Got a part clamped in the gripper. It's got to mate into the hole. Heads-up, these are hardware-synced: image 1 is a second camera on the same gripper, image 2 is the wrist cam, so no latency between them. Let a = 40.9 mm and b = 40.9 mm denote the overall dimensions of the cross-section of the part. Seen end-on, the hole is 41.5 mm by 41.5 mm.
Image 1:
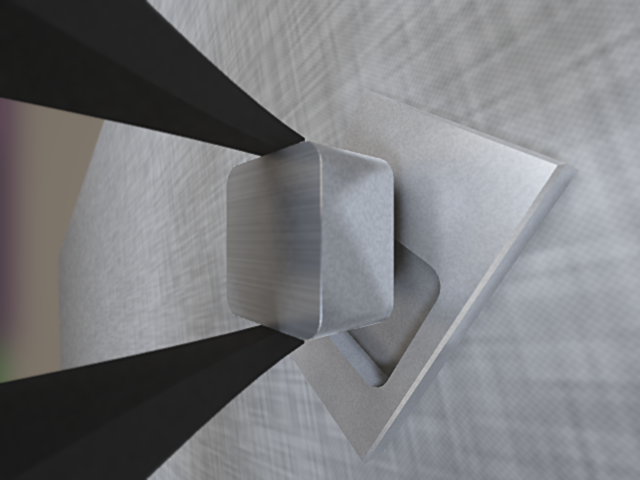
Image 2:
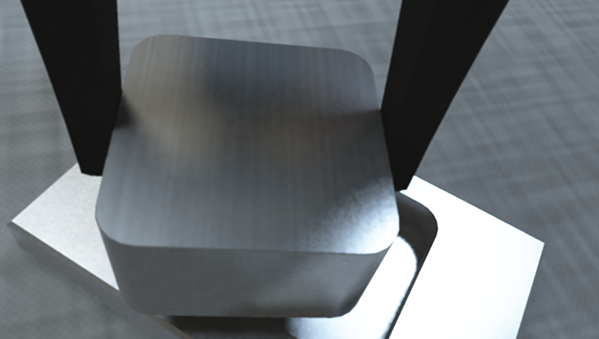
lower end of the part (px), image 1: (334, 240)
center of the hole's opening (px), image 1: (360, 293)
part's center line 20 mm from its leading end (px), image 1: (275, 240)
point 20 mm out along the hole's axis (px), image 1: (308, 301)
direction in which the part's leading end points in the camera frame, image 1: [0.75, 0.00, 0.66]
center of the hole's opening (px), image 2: (321, 238)
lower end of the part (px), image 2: (245, 210)
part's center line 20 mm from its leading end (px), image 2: (253, 142)
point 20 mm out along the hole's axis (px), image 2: (341, 182)
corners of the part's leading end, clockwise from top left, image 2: (148, 121), (343, 134), (364, 319), (113, 314)
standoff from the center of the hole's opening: 10.1 mm
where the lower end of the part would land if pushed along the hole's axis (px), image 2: (243, 237)
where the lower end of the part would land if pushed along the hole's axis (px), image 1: (358, 240)
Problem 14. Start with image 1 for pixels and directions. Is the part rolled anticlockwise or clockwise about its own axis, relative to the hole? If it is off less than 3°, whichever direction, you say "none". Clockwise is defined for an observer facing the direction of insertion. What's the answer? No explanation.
anticlockwise
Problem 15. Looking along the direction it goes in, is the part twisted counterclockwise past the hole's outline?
Yes.
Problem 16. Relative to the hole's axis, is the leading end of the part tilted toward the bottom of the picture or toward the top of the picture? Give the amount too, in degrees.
0.0°
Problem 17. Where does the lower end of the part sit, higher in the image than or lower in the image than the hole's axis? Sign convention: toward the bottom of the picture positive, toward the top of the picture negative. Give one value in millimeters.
-16.0
